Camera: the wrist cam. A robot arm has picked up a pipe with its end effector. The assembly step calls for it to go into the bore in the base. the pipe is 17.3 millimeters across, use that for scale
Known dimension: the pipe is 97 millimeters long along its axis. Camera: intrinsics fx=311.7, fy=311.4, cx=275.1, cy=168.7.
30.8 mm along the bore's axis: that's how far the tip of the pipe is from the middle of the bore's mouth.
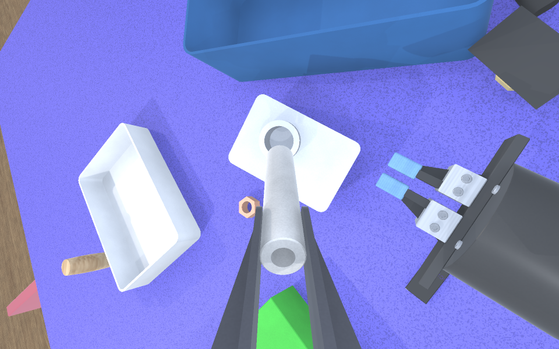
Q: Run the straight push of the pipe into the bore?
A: Not yet. Tilt the pipe's back end 10.1° left and 18.1° toward the top of the picture, pivoting on its tip. Move the pipe 6.2 mm left and 10.3 mm toward the top of the picture. Then guide it straight in.
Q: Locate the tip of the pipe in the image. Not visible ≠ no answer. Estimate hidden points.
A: (279, 157)
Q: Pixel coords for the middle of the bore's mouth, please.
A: (278, 141)
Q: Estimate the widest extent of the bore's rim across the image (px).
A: 30 px
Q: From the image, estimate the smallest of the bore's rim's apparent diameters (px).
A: 29 px
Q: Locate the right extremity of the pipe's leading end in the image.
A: (293, 157)
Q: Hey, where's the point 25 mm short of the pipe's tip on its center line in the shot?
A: (280, 174)
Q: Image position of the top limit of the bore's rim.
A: (278, 126)
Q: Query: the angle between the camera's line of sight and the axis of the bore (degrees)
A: 10.1°
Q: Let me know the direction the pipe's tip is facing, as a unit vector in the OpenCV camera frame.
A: [0.00, -0.41, 0.91]
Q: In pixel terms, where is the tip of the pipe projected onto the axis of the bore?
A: (270, 141)
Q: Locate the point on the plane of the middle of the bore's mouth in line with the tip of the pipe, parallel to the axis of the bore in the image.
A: (286, 154)
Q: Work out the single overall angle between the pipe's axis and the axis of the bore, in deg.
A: 21.0°
